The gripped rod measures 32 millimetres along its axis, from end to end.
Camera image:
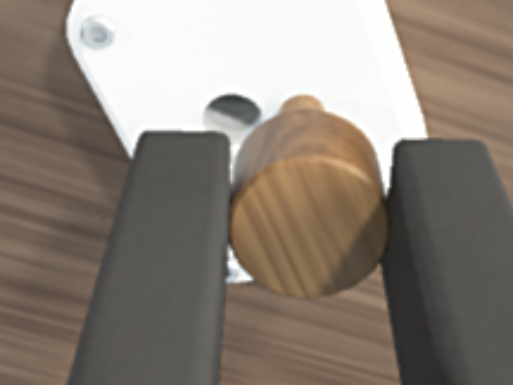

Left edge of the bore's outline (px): (201, 121)
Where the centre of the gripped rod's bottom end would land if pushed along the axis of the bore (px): (302, 113)
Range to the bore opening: 13.9 cm
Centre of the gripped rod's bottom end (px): (302, 116)
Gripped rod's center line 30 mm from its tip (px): (308, 224)
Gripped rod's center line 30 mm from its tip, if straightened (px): (306, 261)
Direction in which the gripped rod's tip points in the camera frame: [0.05, -0.50, 0.87]
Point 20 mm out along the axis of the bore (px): (225, 212)
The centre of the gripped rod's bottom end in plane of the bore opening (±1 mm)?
Yes
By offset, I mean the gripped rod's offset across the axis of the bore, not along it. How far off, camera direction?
1.7 mm too close to the camera.
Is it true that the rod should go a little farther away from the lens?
Yes
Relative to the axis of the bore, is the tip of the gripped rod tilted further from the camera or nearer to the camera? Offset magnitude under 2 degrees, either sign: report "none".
Further
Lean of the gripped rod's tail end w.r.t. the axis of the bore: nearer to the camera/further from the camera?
Nearer
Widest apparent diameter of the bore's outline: 62 px
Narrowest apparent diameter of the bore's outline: 52 px
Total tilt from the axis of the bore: 10 degrees
